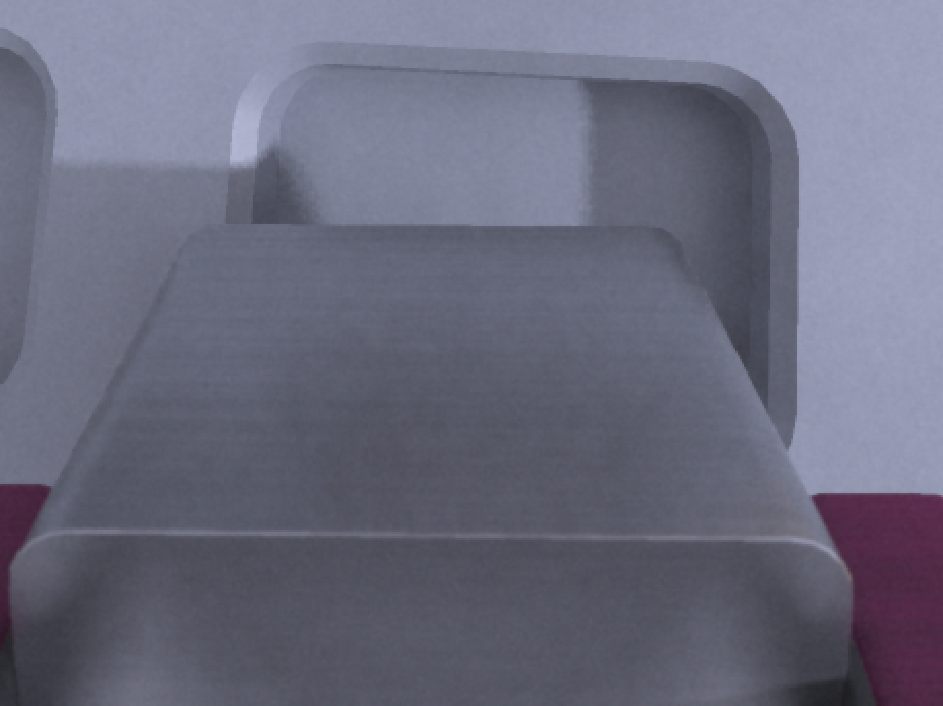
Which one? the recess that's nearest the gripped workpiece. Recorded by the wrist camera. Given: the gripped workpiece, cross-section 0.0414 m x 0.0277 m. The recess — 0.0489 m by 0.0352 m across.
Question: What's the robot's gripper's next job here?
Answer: Swing the gripped workpiece's tail end 5° left and 19° up in the image, pivoting on its leading end. Roll it 2° clockwise, as seen from its tail end. Move the gripped workpiece 5.6 mm right and 8.4 mm up in the image. Then push it straight in.

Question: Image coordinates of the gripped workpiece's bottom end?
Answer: (431,380)

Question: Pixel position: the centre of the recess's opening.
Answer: (501,263)

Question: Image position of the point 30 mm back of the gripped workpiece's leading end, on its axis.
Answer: (428,679)

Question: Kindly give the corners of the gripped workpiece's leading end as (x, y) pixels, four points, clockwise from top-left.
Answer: (177,223), (688,225), (674,530), (191,525)

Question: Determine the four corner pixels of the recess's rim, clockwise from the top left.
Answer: (258,58), (777,86), (772,490), (228,438)

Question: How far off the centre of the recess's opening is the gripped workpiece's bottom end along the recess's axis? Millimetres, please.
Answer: Hard to tell from nearly end-on: probably 1 to 12 mm. A look from the side would settle it.

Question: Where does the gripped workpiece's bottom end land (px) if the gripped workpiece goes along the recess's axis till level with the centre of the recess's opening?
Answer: (441,357)
